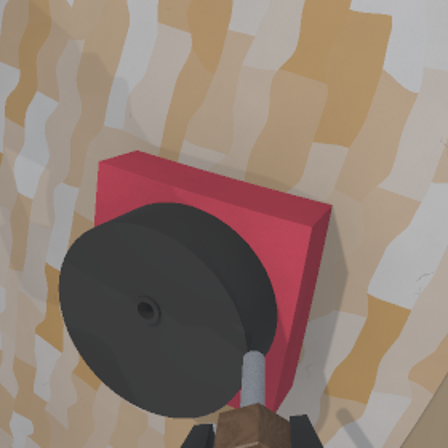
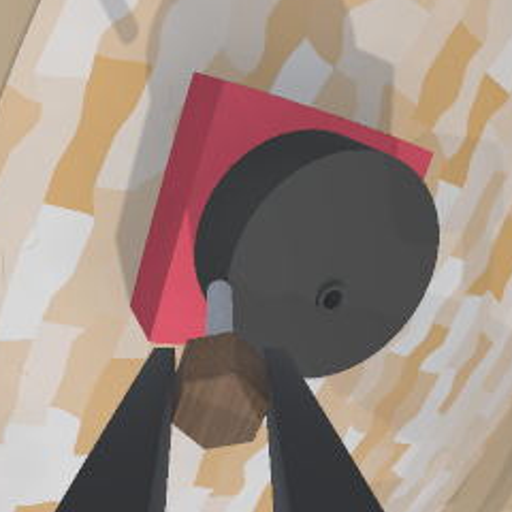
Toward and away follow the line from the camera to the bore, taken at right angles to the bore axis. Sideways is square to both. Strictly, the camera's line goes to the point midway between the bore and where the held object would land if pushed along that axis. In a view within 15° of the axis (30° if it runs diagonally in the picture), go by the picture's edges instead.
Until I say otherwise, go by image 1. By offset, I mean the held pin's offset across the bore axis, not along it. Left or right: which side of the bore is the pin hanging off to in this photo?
right
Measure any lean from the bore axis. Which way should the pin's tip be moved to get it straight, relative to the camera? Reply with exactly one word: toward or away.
toward
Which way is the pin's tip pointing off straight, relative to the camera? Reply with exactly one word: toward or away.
away
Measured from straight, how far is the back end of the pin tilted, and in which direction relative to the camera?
15.8°, toward the camera
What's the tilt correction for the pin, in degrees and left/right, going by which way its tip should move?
15.2° right
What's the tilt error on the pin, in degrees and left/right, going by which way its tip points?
15.2° left
